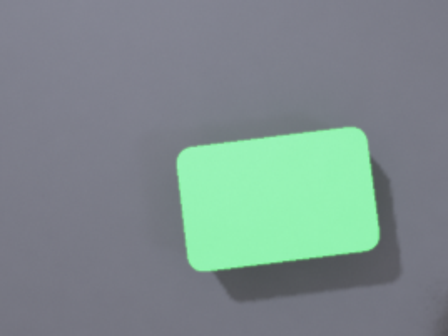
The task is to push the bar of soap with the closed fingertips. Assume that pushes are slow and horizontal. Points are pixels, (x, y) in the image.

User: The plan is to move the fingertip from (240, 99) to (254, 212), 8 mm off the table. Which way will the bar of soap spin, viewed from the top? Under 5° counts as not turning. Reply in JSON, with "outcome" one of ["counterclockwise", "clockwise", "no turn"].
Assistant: {"outcome": "counterclockwise"}
